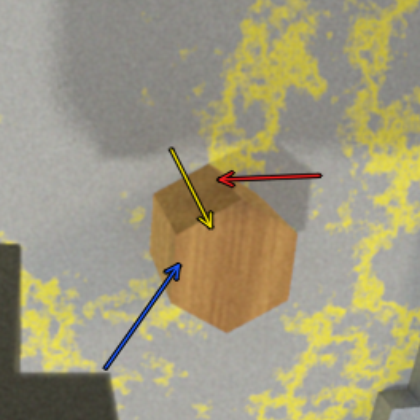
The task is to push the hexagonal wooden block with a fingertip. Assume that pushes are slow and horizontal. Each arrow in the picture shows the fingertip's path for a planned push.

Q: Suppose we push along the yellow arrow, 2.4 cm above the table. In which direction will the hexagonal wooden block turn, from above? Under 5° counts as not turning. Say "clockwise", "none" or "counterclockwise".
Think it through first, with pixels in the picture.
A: The push goes from (171, 149) to (210, 226).
In the picture, it goes mostly down.
The center of mass is at (218, 244). Projected to the push's height, it's at (222, 250).
The push's line passes through the center of mass.
Pushing down, through the center of mass, slides it with almost no turn.
Answer: none
